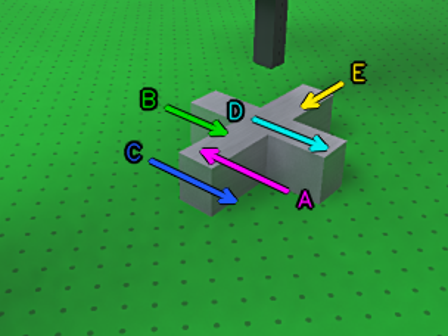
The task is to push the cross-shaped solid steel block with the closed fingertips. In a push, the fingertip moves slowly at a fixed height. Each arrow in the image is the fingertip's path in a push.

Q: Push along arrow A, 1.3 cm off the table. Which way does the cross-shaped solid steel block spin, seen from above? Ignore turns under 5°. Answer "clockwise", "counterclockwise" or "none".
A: clockwise
